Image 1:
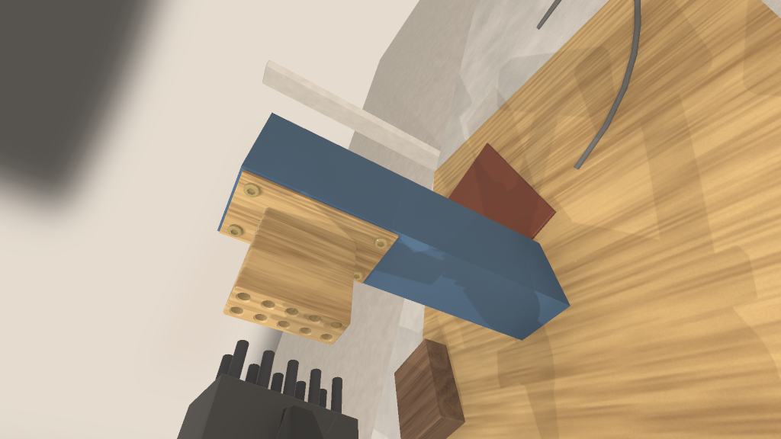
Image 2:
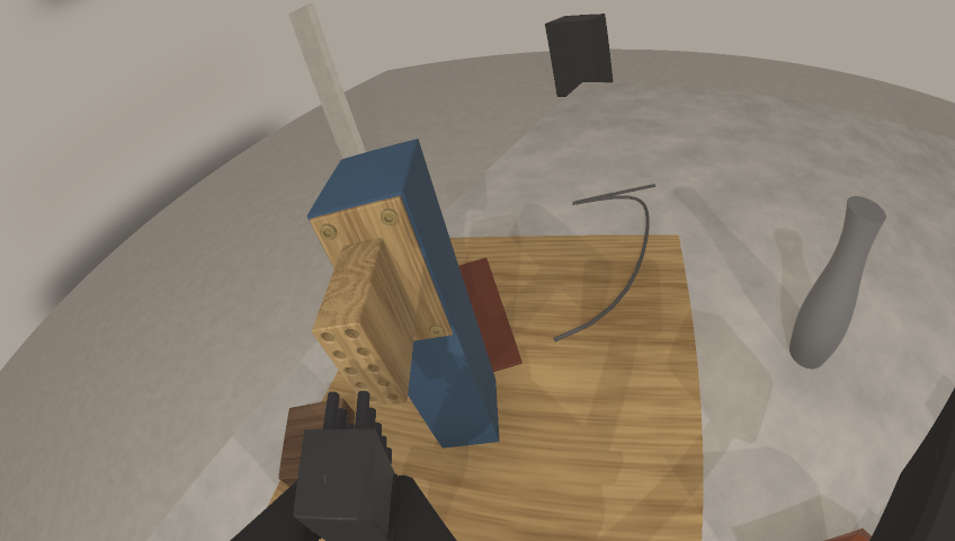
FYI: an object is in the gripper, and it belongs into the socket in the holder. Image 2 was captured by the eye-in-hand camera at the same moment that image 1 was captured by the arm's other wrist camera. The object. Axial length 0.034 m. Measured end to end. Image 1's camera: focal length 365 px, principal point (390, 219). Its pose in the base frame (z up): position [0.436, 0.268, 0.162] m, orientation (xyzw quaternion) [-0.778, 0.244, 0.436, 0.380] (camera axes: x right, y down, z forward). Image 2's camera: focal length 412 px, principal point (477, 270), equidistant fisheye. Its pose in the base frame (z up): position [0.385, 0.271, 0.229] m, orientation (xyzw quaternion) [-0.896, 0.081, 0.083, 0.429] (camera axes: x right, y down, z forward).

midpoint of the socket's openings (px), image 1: (287, 318)
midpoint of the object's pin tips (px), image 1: (285, 369)
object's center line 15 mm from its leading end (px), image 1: (277, 421)
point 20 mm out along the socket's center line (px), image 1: (274, 376)
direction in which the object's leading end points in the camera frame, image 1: [-0.08, -0.59, 0.81]
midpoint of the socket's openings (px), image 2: (362, 370)
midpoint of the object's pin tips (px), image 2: (362, 425)
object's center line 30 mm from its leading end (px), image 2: (357, 526)
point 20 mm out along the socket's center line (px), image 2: (351, 426)
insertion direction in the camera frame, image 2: [-0.02, -0.63, 0.78]
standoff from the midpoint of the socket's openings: 18 mm
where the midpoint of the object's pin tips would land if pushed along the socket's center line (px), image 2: (371, 374)
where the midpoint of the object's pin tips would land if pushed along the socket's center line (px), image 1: (296, 317)

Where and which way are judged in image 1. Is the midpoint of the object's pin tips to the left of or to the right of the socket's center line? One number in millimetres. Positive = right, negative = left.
3

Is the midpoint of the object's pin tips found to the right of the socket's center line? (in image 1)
yes

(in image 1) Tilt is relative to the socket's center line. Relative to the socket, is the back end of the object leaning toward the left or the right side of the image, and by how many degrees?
Toward the right side, 2.5 degrees

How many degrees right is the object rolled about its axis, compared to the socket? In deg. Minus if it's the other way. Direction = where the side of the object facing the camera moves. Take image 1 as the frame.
12.1

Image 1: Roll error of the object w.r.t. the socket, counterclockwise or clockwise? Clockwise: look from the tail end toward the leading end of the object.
clockwise

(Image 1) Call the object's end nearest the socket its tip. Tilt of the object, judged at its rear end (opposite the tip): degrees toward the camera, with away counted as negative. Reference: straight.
3.9°

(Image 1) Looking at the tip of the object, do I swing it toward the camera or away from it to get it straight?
Toward

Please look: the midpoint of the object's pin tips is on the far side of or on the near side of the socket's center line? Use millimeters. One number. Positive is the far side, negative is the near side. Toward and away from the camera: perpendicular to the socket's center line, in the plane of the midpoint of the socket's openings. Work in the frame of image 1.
-2

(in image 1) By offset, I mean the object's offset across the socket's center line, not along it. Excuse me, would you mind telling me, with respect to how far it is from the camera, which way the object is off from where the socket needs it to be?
Too near the camera
